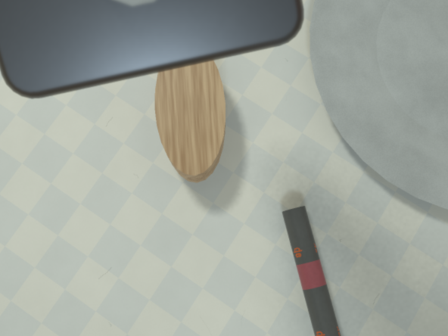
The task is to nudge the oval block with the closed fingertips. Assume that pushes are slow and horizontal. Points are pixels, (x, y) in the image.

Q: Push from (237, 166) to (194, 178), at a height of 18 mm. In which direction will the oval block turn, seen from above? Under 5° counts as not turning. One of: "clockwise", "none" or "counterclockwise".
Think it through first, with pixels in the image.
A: In the image, it goes mostly left.
The center of mass is at (191, 112).
The push's line passes below the center of mass.
Pushing left, below the center of mass, turns it clockwise.
Answer: clockwise
